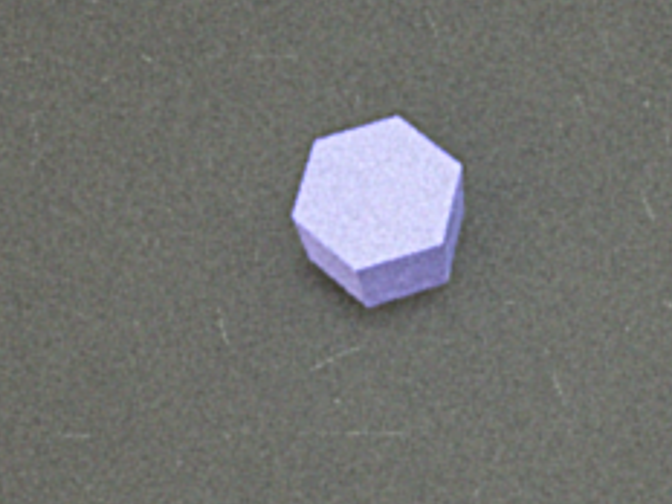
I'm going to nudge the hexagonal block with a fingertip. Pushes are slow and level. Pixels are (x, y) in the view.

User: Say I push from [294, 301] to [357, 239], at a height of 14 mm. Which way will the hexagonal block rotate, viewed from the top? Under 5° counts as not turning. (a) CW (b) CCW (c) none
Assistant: c
